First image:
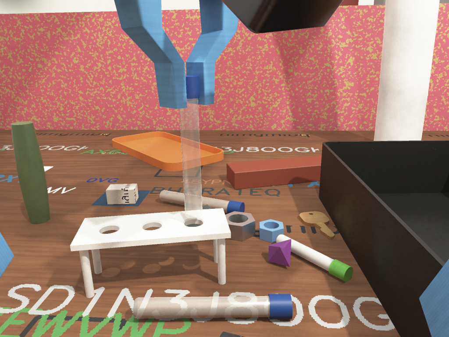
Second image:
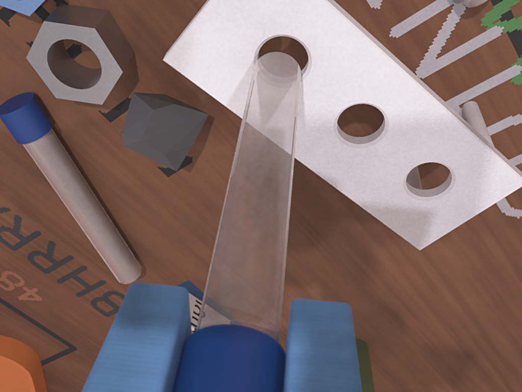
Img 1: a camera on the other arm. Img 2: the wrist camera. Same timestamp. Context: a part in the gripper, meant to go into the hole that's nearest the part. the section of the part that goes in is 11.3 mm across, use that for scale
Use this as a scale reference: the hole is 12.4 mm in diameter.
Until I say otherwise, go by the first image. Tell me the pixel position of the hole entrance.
(193, 222)
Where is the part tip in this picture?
(193, 215)
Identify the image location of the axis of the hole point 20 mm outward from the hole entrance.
(192, 193)
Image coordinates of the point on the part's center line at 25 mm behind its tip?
(192, 179)
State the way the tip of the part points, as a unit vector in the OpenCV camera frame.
[0.01, 0.95, 0.30]
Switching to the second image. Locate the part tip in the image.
(277, 72)
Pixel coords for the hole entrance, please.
(282, 62)
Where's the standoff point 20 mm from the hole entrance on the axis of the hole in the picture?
(276, 106)
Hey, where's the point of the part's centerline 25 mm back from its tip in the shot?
(268, 132)
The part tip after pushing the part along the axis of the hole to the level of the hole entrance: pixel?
(278, 63)
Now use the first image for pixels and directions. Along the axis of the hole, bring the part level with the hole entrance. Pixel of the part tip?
(194, 221)
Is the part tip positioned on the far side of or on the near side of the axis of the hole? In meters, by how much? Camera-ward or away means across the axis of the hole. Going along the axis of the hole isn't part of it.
far side, 0.001 m
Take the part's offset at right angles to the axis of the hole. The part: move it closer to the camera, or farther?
Closer
